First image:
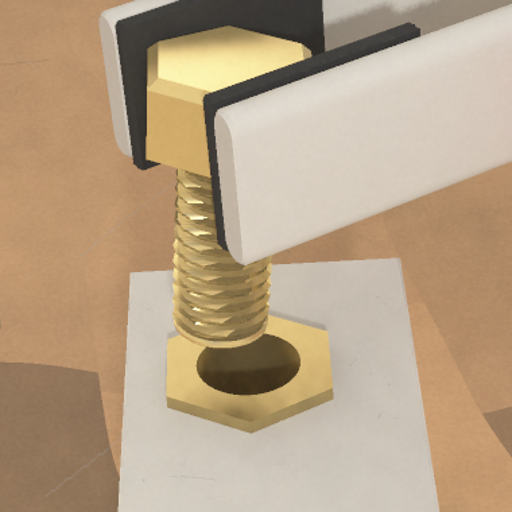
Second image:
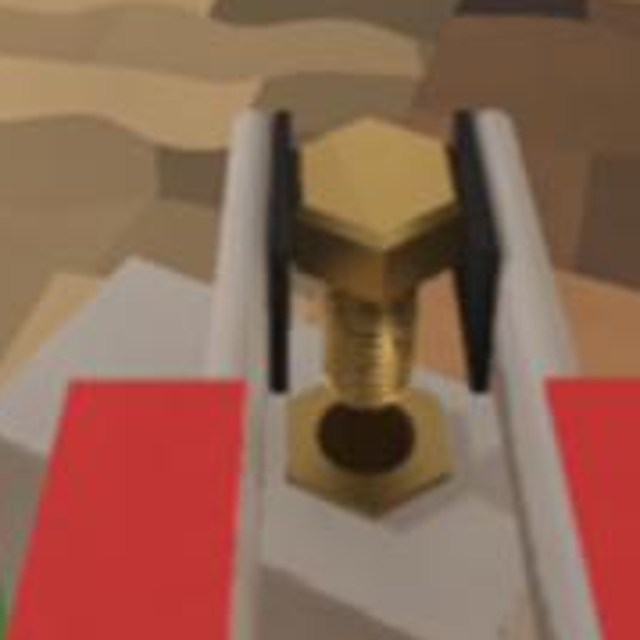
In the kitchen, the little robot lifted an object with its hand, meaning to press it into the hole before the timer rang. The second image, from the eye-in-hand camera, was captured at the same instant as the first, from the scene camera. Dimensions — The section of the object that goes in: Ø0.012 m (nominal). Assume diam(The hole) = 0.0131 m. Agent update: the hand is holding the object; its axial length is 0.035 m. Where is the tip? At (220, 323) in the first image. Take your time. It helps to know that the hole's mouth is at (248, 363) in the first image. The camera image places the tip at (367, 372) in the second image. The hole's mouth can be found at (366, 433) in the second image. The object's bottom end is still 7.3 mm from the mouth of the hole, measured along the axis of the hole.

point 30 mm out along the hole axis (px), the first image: (236, 156)
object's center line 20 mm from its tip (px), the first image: (226, 179)
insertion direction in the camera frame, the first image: [0.08, 0.79, 0.61]
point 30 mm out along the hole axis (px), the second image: (371, 255)
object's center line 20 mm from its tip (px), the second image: (371, 265)
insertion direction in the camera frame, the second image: [0.00, 0.87, 0.48]
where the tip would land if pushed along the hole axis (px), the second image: (366, 412)
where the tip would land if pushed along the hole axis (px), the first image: (223, 371)

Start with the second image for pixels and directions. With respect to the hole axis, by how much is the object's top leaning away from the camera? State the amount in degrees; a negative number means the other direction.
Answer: -6

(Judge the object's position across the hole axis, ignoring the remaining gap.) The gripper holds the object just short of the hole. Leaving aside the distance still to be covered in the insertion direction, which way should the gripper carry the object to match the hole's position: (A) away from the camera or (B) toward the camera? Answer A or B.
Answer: B

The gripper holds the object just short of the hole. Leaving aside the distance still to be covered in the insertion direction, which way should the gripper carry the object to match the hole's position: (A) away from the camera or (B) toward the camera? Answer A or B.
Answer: B

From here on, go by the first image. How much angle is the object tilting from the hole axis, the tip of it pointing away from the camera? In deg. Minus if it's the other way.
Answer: -3

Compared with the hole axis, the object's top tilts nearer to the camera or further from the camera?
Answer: further
